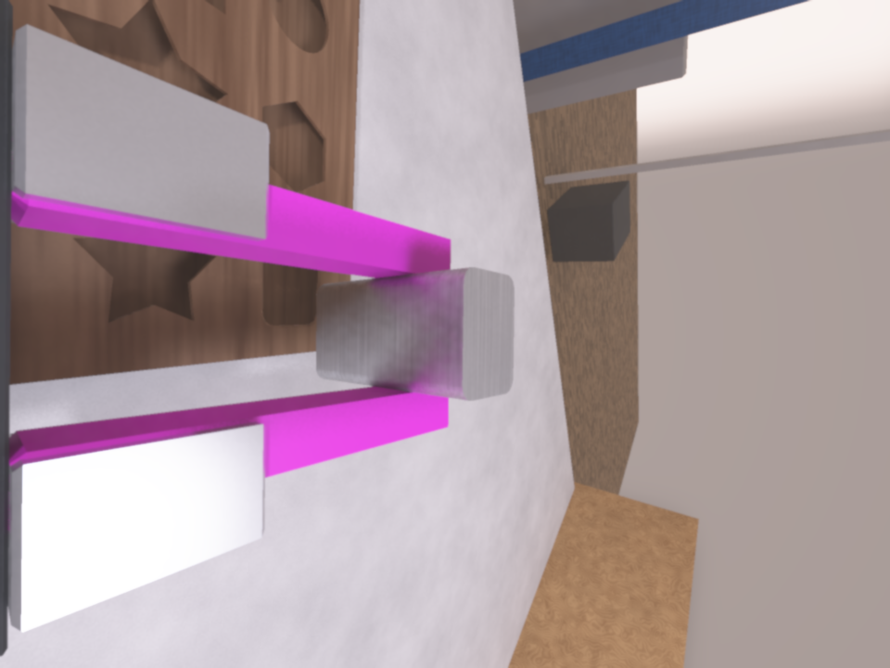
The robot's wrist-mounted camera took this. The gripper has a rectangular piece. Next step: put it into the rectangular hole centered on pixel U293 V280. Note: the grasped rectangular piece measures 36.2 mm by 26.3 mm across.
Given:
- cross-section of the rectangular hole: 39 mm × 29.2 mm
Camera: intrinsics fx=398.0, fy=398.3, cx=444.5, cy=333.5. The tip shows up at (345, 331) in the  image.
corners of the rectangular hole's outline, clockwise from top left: (265, 229), (320, 241), (317, 324), (263, 326)
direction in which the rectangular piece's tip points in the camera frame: [-0.77, -0.01, 0.64]
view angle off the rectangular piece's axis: 36°
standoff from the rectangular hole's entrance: 33.7 mm
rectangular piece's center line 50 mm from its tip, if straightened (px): (457, 343)
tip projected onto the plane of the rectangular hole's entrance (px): (287, 325)
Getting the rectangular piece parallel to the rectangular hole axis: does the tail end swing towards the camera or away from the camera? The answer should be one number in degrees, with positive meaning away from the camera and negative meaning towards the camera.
+11
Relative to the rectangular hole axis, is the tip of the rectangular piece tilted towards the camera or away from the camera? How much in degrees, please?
away, 11°
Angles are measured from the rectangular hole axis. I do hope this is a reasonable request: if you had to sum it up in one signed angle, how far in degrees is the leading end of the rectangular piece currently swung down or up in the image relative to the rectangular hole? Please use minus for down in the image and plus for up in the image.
-4°
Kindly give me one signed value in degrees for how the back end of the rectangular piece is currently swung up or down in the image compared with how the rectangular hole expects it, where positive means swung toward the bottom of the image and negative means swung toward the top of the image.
-4°
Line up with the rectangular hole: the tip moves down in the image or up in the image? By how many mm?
up, 19.5 mm
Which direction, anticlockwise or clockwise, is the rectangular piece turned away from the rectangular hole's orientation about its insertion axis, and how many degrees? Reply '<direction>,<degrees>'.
clockwise,2
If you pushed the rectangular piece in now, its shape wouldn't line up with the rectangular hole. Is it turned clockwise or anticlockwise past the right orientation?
It's turned clockwise past it.
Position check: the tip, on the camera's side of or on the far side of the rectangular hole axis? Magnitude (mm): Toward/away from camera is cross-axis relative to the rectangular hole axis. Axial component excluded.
camera's side, 1.8 mm
